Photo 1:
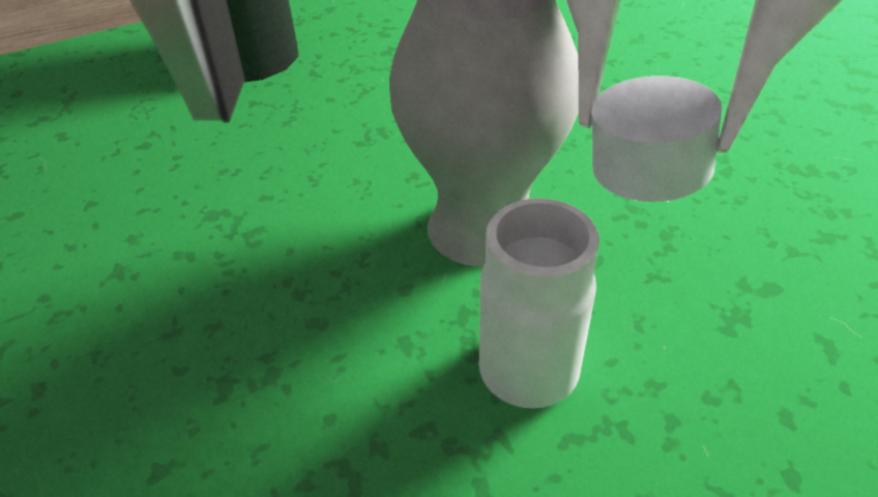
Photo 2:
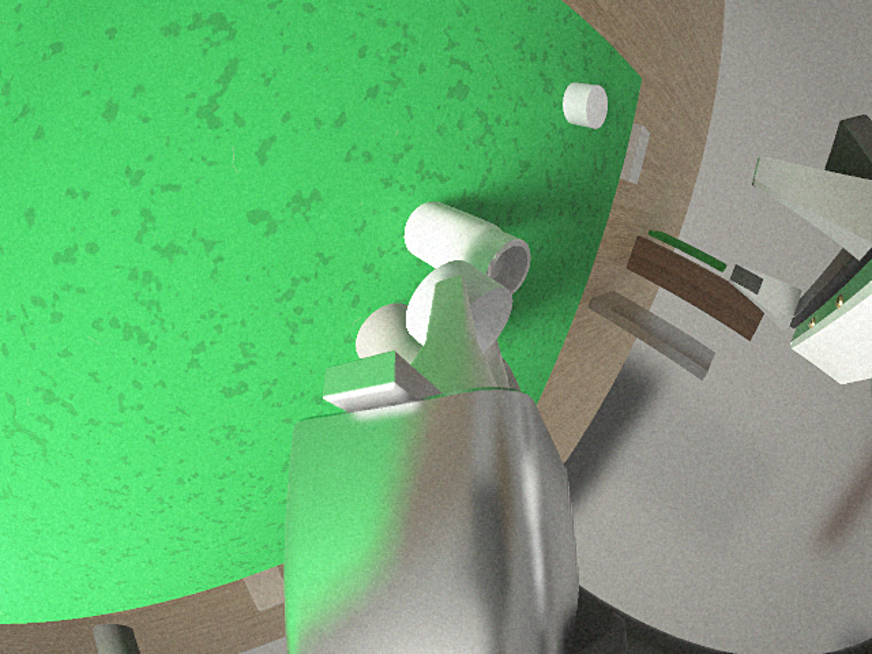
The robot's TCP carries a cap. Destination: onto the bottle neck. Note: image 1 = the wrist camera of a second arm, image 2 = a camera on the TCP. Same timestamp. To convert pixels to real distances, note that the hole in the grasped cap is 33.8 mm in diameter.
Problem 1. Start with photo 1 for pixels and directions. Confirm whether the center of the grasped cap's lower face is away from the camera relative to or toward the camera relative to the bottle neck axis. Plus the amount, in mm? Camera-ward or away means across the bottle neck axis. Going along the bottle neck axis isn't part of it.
away, 34.7 mm

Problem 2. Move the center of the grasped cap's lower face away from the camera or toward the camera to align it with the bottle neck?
toward

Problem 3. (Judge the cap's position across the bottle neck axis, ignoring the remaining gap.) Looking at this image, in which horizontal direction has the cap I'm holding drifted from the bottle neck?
To the right.
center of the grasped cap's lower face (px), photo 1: (651,166)
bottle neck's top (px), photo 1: (542,233)
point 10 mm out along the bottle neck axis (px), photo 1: (545,208)
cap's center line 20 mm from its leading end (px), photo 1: (655,111)
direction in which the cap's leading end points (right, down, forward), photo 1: [0.16, 0.73, 0.66]
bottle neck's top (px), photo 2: (509,271)
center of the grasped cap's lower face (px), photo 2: (441,300)
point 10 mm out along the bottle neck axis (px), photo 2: (525,280)
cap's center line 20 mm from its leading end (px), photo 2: (477,328)
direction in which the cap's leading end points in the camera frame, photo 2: [-0.65, -0.56, 0.51]
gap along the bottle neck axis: 3.6 mm
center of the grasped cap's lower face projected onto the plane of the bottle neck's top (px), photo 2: (436,296)
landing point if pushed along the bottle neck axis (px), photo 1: (649,175)

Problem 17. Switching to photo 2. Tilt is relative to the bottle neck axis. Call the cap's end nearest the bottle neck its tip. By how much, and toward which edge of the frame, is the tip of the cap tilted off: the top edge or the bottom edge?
3° toward the top edge

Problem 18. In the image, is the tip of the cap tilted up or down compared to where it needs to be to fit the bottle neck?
up
